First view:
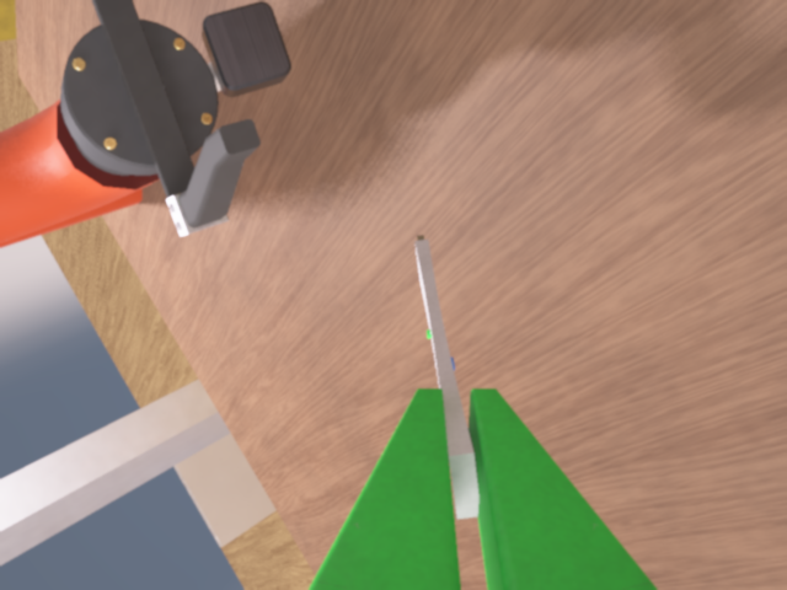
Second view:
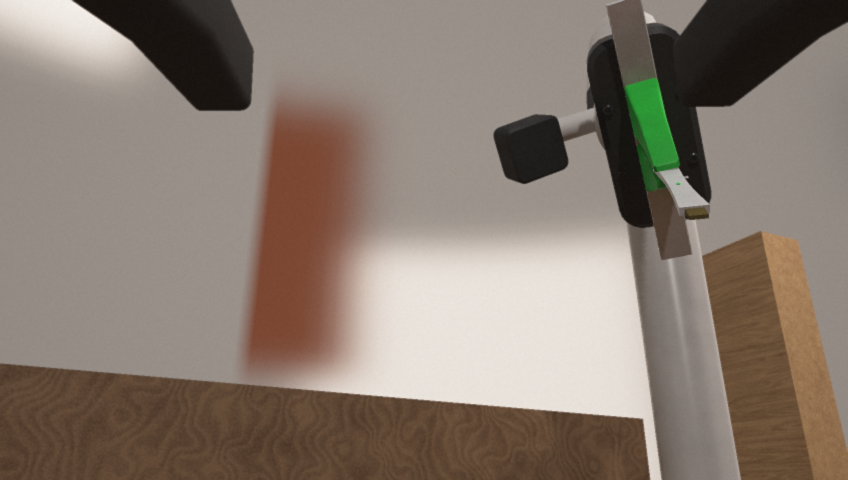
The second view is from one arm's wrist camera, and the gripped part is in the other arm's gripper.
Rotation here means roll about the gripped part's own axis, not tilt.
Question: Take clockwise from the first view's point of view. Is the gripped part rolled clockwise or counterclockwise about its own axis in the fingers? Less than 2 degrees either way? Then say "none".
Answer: Counterclockwise
